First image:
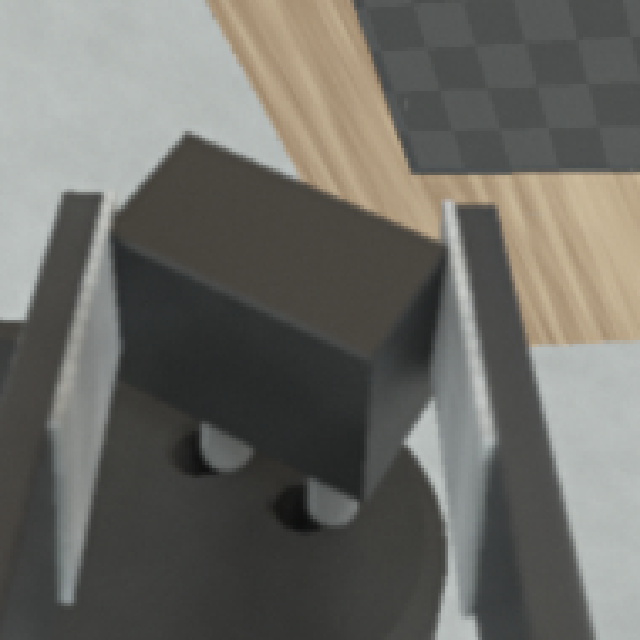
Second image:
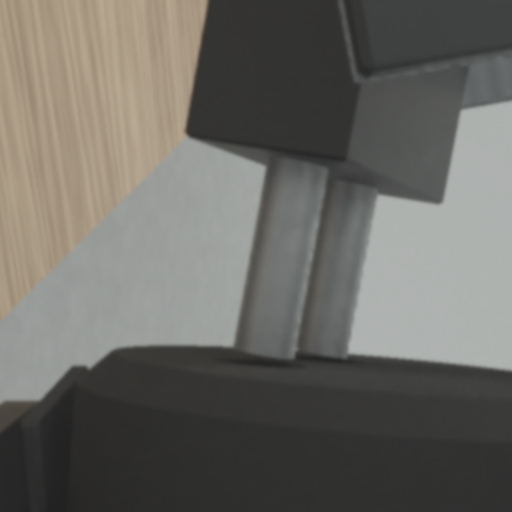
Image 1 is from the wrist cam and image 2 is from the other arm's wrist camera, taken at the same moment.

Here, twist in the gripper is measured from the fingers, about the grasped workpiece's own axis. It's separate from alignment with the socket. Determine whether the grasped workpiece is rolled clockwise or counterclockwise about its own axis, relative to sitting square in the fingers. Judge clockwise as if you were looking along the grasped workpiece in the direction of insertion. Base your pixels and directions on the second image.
clockwise
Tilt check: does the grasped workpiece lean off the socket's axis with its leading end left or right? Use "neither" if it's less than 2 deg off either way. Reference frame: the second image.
left
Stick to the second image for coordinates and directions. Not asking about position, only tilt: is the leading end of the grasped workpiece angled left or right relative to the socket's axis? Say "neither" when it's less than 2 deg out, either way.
left
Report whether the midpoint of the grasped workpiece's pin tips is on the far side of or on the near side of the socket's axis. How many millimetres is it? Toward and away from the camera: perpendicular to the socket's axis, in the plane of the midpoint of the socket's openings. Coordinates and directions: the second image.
3 mm to the far side
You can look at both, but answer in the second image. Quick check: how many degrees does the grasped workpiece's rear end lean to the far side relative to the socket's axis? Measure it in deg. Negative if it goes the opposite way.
-1
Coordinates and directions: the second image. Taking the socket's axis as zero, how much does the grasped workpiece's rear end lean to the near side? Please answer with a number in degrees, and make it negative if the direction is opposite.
1
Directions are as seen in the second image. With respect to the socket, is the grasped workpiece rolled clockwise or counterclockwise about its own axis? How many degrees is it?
1 deg counterclockwise
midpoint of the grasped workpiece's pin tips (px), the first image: (279, 476)
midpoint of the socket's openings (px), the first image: (251, 476)
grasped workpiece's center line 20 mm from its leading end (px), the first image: (276, 357)
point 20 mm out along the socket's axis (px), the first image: (253, 340)
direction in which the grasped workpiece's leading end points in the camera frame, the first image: [0.03, 0.62, 0.78]
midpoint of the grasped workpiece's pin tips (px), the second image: (293, 352)
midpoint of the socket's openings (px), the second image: (293, 361)
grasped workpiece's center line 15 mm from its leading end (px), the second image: (327, 173)
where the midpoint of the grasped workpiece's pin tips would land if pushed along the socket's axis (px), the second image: (293, 358)
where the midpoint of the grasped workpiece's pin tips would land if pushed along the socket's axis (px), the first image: (279, 479)
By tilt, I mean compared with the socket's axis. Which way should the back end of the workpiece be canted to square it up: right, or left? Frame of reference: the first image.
It should be canted right.
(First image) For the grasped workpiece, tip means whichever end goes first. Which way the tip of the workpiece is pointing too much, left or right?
It points too much to the right.
